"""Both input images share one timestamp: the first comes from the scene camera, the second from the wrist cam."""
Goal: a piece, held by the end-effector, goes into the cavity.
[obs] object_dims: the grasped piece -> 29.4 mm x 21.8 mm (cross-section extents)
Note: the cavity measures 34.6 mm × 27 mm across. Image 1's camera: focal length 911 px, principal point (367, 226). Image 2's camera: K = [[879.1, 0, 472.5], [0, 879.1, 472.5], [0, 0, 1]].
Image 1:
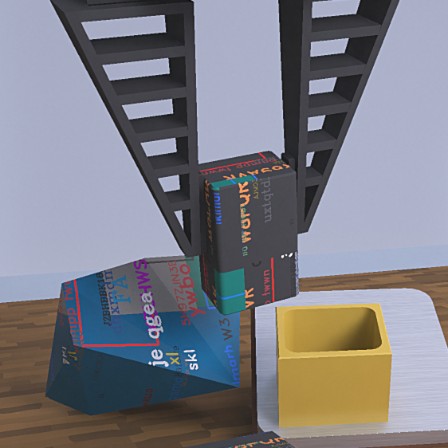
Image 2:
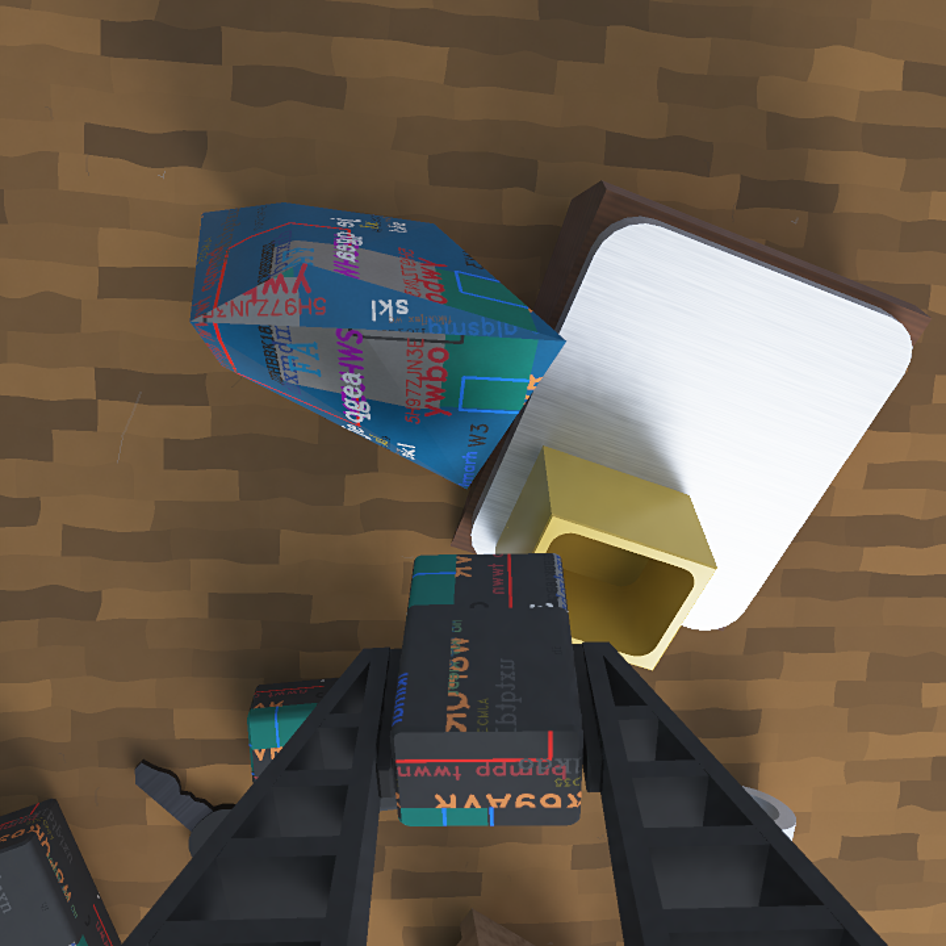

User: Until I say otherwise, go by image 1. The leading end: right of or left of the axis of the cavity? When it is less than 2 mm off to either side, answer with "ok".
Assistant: Left

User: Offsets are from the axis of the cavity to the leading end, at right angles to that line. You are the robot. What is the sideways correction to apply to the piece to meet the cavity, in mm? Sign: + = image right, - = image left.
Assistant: +29.2 mm

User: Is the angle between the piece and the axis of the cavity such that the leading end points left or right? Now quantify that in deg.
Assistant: Right, 1°

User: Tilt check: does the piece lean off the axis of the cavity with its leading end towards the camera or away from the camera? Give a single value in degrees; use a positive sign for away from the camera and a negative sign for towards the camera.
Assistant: -1

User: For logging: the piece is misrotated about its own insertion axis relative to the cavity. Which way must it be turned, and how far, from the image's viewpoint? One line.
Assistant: clockwise 22 degrees

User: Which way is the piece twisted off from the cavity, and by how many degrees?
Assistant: Counterclockwise, 22°
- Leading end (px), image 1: (250, 292)
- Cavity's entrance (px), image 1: (331, 328)
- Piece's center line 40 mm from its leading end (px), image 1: (244, 189)
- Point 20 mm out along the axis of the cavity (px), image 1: (332, 282)
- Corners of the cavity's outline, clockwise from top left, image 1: (282, 309), (374, 306), (383, 349), (285, 353)
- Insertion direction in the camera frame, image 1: [-0.04, 0.88, 0.48]
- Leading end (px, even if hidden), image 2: (488, 597)
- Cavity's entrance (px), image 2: (605, 597)
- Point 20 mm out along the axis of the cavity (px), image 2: (616, 657)
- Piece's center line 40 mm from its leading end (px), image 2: (487, 742)
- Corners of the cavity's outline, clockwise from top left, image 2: (558, 527), (701, 574), (647, 660), (511, 619)
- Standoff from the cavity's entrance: 0.0158 m
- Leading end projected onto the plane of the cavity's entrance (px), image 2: (488, 552)
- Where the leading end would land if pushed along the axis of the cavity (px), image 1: (251, 328)
